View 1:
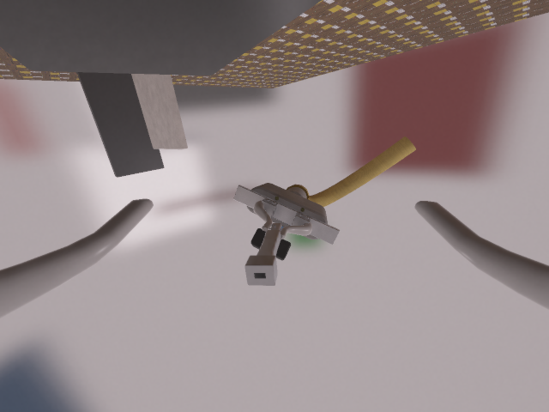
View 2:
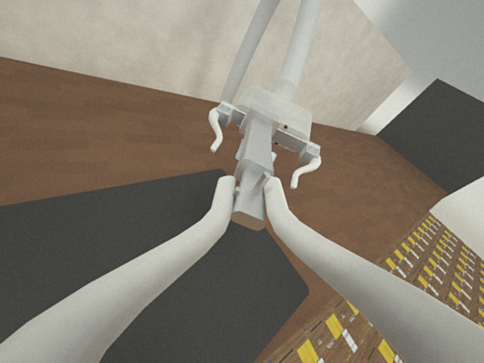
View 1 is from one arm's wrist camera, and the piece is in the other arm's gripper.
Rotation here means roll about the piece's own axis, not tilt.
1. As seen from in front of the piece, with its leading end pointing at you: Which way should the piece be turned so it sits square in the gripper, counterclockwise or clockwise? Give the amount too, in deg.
26.2 deg clockwise
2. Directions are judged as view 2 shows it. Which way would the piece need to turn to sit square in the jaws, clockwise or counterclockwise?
Counterclockwise
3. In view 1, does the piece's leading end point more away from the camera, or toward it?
Toward
